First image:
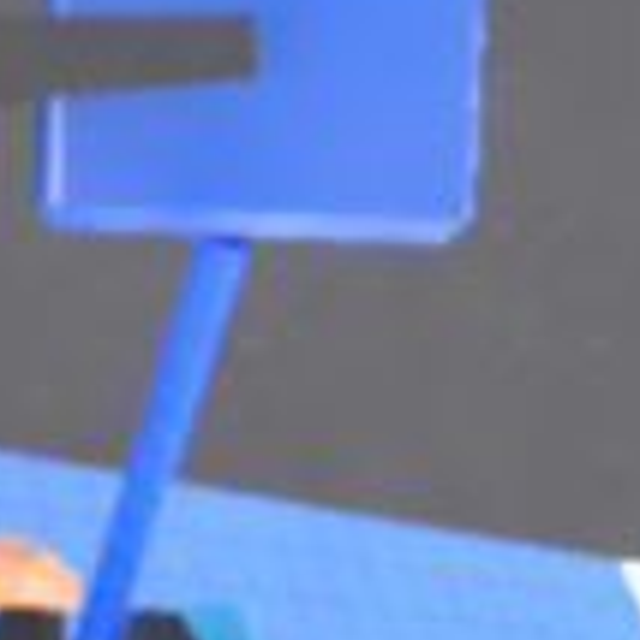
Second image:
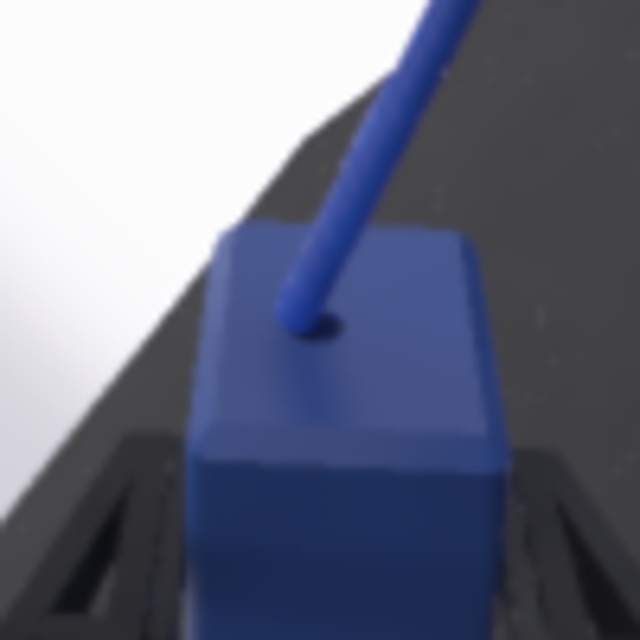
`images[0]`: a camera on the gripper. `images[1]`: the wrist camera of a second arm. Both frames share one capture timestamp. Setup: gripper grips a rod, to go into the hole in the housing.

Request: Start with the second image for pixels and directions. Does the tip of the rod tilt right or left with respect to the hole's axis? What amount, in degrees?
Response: 17.8° left
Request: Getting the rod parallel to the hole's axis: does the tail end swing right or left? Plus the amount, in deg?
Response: 17.8° left
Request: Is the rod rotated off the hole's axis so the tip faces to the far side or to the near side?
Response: far side
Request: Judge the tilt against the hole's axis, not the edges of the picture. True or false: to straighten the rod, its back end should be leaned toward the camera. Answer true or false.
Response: false
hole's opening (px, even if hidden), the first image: [222, 224]
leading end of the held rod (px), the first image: [224, 237]
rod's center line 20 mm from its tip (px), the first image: [164, 422]
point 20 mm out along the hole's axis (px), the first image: [213, 439]
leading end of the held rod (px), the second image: [294, 315]
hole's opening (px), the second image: [316, 324]
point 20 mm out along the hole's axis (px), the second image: [324, 134]
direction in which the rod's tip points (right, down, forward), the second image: [-0.32, 0.78, 0.54]
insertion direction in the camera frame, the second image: [-0.02, 0.94, 0.35]
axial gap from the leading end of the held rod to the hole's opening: 0.9 mm
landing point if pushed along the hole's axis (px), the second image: [294, 323]
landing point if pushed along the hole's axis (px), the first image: [224, 227]
